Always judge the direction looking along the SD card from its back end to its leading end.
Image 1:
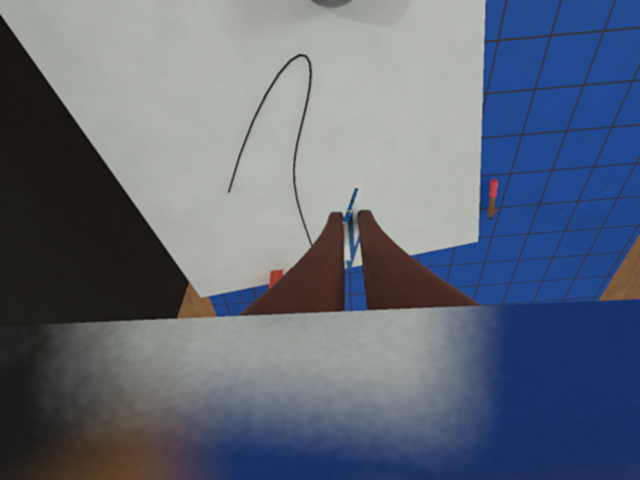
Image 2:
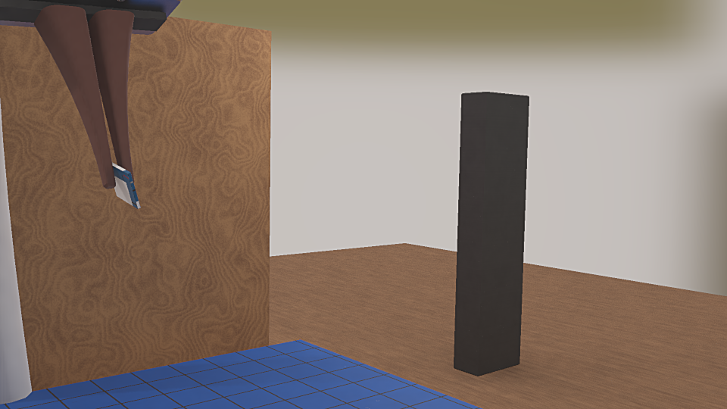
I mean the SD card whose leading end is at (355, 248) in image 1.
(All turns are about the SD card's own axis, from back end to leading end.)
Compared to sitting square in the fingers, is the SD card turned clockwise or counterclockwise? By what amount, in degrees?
clockwise, 16.9°

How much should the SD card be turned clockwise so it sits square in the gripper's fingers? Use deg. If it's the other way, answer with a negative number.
-16.9
